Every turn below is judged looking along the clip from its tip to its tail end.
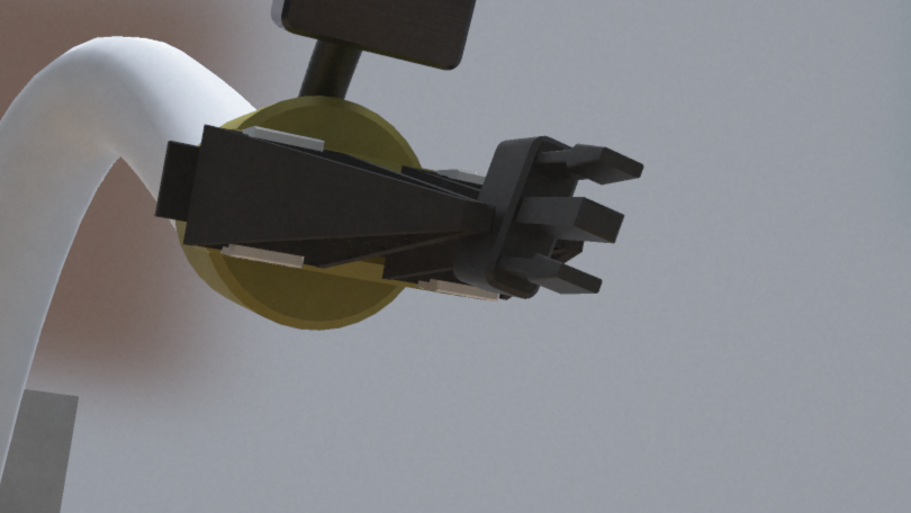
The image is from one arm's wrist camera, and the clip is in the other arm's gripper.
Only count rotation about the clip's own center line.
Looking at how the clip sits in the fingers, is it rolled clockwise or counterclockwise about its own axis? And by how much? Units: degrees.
Clockwise, 11°
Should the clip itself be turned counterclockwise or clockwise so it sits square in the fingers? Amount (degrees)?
Counterclockwise, 11°
